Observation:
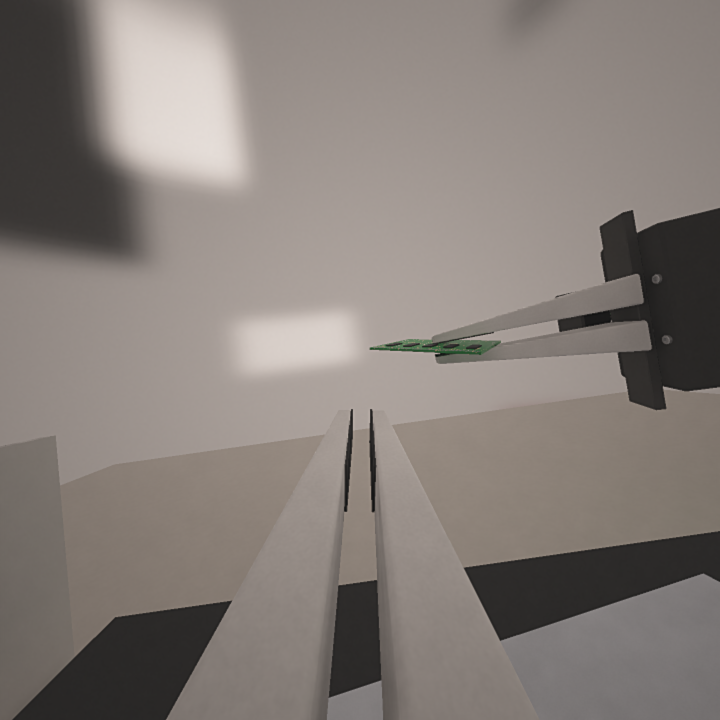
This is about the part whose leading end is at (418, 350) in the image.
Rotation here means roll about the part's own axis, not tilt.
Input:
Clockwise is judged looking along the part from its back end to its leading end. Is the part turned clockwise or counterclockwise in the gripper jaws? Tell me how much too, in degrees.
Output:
counterclockwise, 11°

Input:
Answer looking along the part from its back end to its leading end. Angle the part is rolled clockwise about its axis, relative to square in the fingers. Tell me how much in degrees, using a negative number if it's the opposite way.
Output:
-11

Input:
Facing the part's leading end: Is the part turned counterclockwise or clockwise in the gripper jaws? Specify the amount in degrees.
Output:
clockwise, 11°

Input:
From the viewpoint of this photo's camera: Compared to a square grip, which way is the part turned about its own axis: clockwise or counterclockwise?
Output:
clockwise
